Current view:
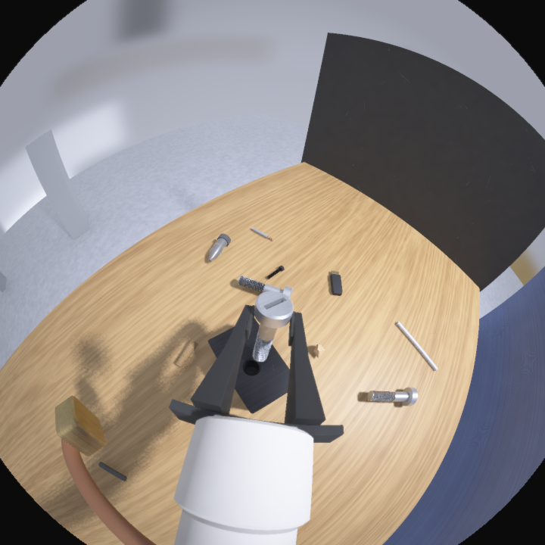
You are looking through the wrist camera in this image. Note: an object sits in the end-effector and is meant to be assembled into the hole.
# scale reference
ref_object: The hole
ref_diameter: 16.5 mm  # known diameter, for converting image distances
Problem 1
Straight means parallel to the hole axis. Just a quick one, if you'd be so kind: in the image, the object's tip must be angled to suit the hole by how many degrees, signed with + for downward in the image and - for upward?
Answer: -18°
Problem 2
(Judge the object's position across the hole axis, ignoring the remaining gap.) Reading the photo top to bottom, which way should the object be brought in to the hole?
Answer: Toward the bottom
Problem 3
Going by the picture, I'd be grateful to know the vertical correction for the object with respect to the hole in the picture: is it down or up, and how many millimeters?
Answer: Down, 10.5 mm
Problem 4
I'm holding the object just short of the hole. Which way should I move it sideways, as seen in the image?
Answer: Left.
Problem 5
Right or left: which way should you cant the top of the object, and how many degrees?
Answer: Left, 5 degrees
